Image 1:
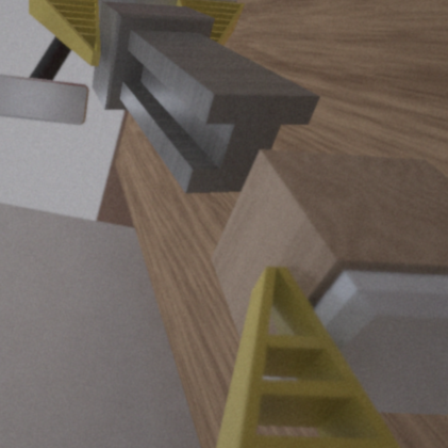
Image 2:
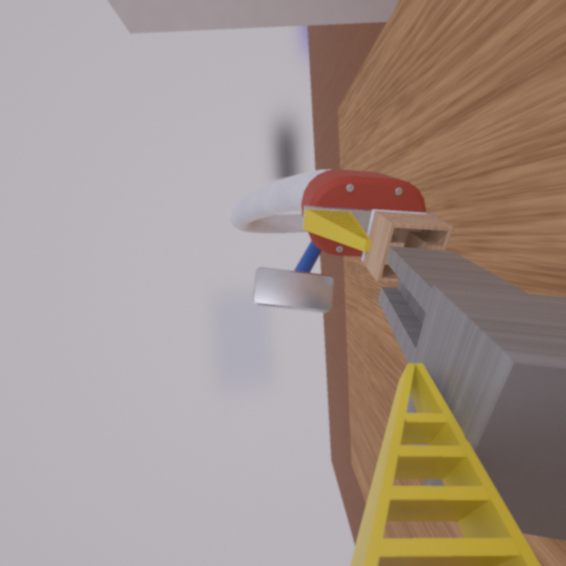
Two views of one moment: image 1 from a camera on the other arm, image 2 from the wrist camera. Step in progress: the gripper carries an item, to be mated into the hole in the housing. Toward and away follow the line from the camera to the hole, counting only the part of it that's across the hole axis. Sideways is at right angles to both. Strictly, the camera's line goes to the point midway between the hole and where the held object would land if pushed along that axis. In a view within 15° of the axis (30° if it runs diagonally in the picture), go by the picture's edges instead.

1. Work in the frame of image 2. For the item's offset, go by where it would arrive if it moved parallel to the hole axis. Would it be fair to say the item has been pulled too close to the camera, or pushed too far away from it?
pulled
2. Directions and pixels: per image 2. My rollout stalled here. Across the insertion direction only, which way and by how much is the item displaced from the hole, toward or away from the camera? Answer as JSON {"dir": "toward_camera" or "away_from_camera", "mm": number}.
{"dir": "toward_camera", "mm": 2.8}
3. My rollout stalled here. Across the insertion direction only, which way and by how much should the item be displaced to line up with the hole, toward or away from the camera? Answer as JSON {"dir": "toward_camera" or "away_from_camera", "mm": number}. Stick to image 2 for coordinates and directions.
{"dir": "away_from_camera", "mm": 2.8}
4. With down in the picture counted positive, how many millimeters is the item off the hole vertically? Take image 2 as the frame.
6.9 mm
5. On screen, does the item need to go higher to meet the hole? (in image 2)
Yes
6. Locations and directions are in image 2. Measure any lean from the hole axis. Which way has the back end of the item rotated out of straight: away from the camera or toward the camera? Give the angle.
Toward the camera, 11°
